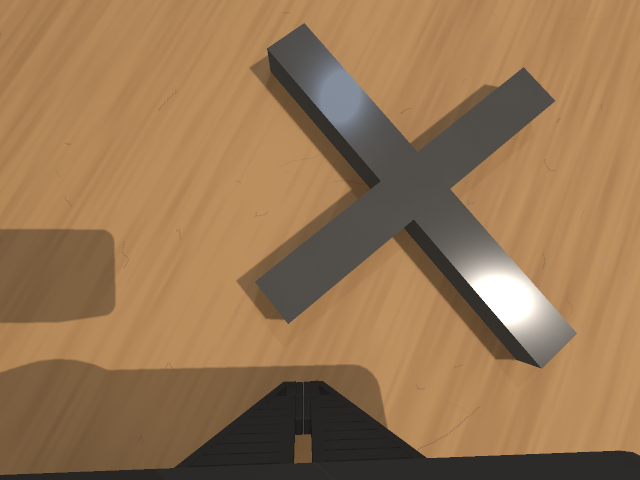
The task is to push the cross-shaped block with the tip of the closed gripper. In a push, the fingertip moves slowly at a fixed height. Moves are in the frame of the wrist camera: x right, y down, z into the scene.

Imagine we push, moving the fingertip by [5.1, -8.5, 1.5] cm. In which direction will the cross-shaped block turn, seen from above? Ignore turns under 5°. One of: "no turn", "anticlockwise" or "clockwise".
no turn

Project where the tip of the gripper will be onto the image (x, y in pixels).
[425, 170]

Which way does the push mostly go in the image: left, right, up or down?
up

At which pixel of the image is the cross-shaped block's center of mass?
[409, 190]

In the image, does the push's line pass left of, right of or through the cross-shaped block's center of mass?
Through it

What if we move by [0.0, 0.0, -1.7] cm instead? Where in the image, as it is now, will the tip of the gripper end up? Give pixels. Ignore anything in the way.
[300, 413]
